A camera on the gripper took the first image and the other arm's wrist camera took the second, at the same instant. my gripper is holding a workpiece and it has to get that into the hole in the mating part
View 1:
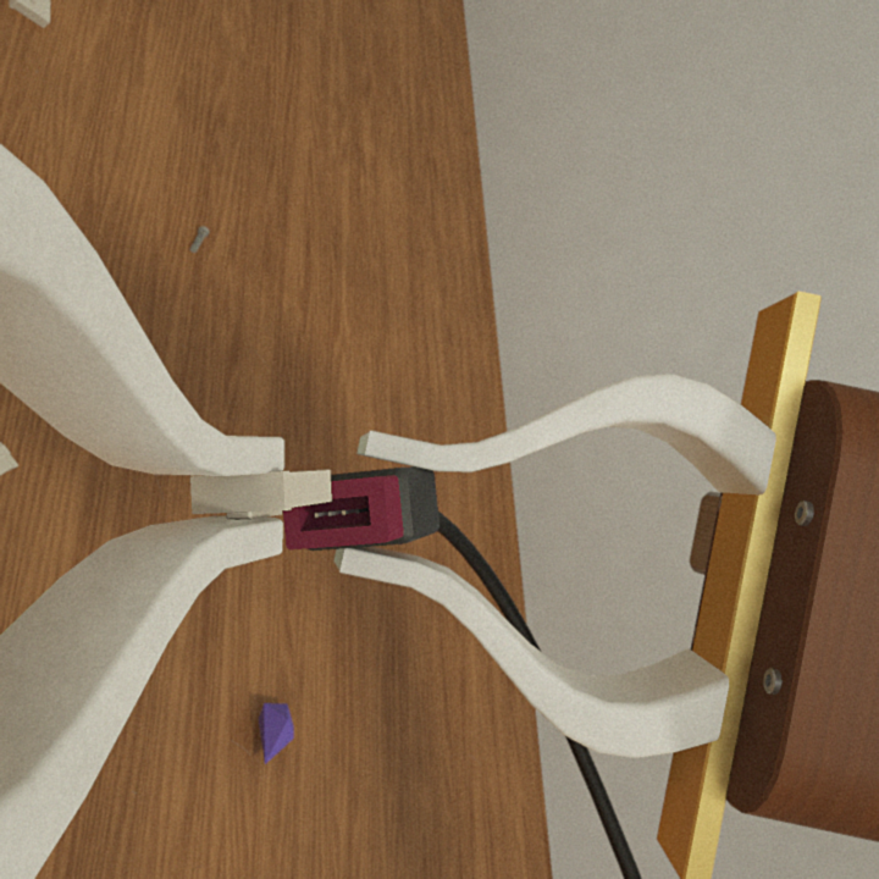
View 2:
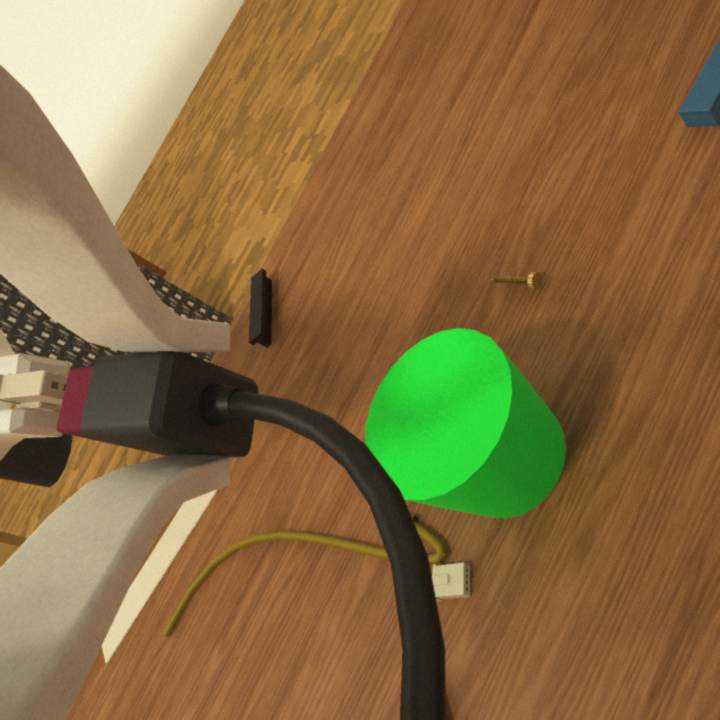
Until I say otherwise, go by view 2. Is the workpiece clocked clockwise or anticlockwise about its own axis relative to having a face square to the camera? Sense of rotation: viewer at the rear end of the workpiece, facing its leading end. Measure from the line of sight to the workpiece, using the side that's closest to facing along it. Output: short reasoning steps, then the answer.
Across its leading end, its midline runs from (71, 401) to (75, 377)
Square to the camera, that would run from (74, 401) to (71, 377)
So it's rolled about 18° anticlockwise
Final answer: anticlockwise
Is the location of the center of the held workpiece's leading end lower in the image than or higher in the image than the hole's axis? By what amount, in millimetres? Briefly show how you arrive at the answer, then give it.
Leading end at (73, 389), hole at (110, 412)
Gap along the axis ≈ 15.7 mm
Pushed straight in, it lands at (116, 384)
Its miss has a component of 26.8 px toward the top of the picture
Scale that way ≈ 4.69 px/mm
Offset = 26.8 / 4.69 = 5.7 mm
Final answer: 5.7 mm higher
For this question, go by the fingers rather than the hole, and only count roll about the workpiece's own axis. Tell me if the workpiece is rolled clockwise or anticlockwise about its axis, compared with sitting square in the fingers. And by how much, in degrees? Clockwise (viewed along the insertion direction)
4° anticlockwise
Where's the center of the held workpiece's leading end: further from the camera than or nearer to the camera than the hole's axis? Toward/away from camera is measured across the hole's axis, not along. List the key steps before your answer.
View 2: leading end at (73, 389), hole at (110, 412)
View 1: leading end at (293, 487), hole at (333, 513)
Let g be the gap along the axis, d the offset away from view 2's camera, and s the offset downward in view 2
s ≈ -5.7 mm
In view 2 it looks 7.7 mm out along the axis: 0.58 g - 0.81 d - 0.03 s = 7.7
In view 1 it looks 6.2 mm out along the axis: 0.42 g + 0.83 d + 0.36 s = 6.2
Solving: g = 15.7 mm, d = 2.0 mm
Final answer: further
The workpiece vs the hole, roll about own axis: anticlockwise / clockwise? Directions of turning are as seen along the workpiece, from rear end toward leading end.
clockwise
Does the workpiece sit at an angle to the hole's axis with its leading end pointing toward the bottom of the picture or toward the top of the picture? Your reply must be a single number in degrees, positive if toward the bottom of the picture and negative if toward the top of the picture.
0
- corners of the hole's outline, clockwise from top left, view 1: (297, 502), (368, 495), (371, 525), (300, 531)
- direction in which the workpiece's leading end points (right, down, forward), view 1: [0.29, 0.01, 0.96]
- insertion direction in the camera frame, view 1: [0.29, 0.01, 0.96]
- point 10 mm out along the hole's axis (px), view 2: (82, 414)
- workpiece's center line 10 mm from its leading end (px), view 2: (48, 392)
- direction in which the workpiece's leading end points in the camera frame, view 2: [0.84, -0.09, -0.54]
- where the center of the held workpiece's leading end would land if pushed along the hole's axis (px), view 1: (330, 483)
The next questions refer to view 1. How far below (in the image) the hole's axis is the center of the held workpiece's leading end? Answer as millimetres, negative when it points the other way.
-6.1
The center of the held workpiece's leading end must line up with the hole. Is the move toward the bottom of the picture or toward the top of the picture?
down
